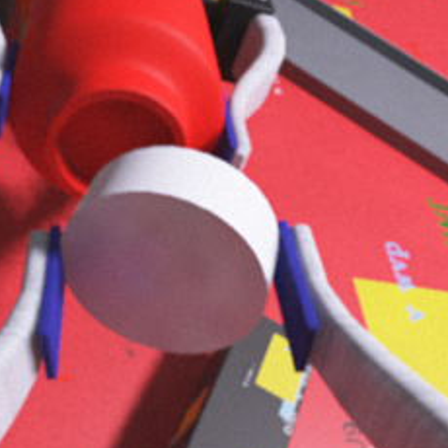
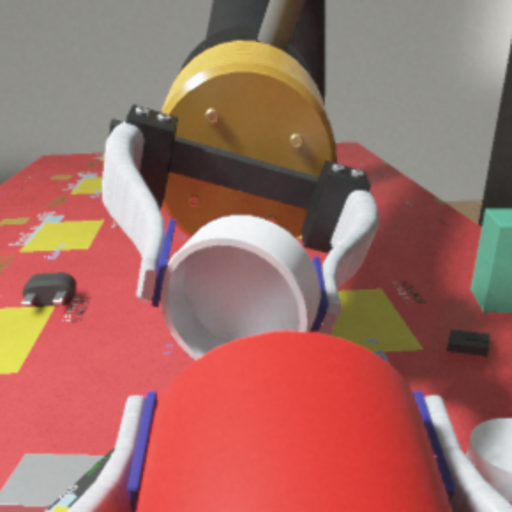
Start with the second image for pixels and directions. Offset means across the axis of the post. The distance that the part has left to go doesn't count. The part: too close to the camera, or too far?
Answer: Too close
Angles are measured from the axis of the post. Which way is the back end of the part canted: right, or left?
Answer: It's canted right.
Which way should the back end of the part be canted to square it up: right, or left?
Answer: It should be canted left.
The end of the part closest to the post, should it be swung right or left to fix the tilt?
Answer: It should be swung right.
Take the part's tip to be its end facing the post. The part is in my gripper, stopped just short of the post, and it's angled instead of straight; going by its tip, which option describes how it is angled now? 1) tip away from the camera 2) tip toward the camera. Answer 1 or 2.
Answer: 2
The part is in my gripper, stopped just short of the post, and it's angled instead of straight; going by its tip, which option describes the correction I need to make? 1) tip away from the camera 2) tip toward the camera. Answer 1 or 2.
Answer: 1
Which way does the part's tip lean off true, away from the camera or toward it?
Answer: Toward
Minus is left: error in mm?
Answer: -13 mm
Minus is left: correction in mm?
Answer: 13 mm
